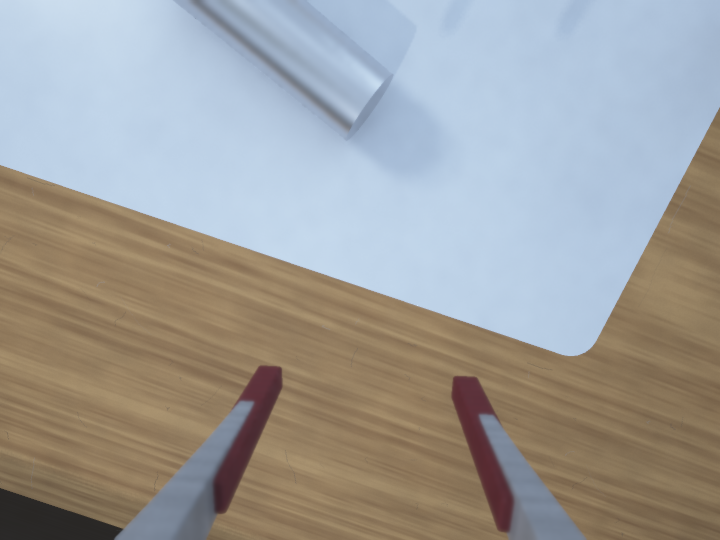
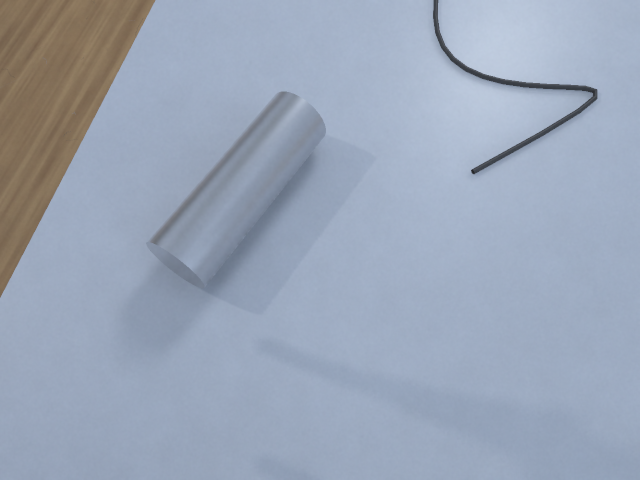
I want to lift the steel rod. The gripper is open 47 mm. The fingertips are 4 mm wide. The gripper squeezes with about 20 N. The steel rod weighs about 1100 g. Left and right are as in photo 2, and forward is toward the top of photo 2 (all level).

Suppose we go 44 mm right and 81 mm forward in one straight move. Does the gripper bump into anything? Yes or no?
No
